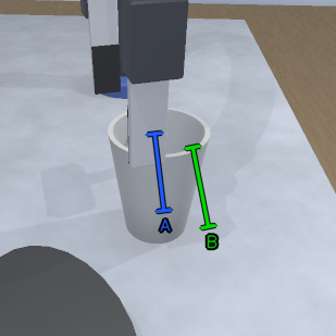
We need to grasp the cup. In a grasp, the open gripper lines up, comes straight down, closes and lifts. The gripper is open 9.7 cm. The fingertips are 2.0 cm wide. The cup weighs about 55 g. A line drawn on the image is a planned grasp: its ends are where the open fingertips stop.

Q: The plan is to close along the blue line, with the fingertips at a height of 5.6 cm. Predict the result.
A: It's held firmly, and lifts cleanly.
